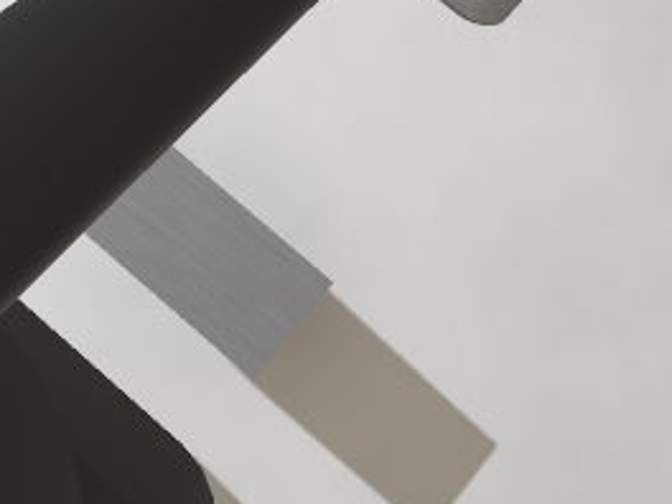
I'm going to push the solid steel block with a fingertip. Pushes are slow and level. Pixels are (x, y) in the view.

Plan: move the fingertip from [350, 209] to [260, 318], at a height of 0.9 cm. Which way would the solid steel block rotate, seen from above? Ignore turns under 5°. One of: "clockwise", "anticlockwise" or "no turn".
clockwise
